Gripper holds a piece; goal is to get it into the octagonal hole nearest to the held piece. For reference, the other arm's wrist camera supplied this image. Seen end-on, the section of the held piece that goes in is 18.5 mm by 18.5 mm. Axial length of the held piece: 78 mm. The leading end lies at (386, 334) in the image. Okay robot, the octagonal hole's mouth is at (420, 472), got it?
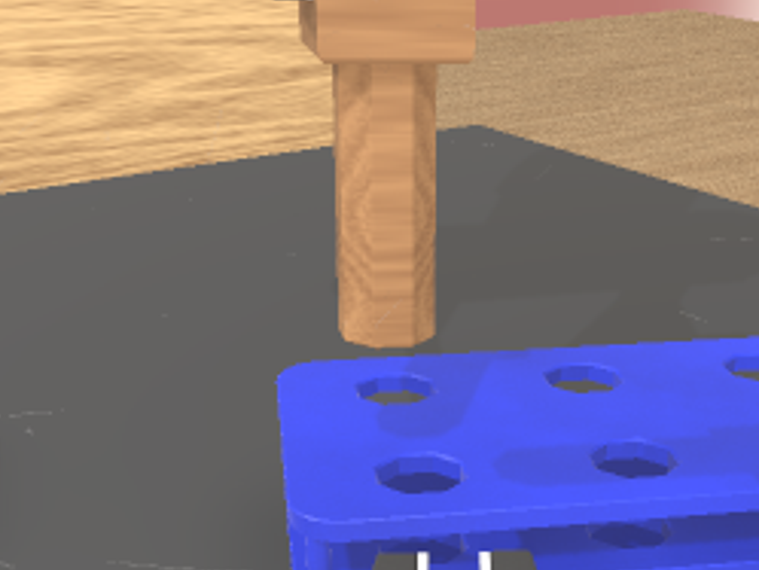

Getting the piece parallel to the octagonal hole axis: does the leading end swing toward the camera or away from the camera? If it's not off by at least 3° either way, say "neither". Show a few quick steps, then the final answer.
If it were straight, the piece would be seen about 70° from end-on
It's seen about 72° from end-on
Its back end leans 72 - 70 = 2° away from the camera, so its leading end points toward the camera
Answer: neither
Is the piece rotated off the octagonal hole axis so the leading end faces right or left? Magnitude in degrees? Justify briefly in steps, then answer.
Leading end at (386, 334)
50 mm back along its center line: (384, 76)
If it were straight, that would be at (377, 78)
The difference has a component of 6.4 px right
At about 5.36 px/mm, that's 6.4 / 5.36 = 1.2 mm
Its back end leans asin(1.2 / 50) = 1° that way, so its leading end points left
Answer: left, 1°
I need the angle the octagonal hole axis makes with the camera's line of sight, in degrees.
64°
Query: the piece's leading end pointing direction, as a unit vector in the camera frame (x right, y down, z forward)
[-0.03, 0.88, 0.47]
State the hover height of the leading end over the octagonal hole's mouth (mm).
31.9 mm
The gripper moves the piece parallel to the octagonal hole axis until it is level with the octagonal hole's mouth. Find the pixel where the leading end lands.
(390, 473)
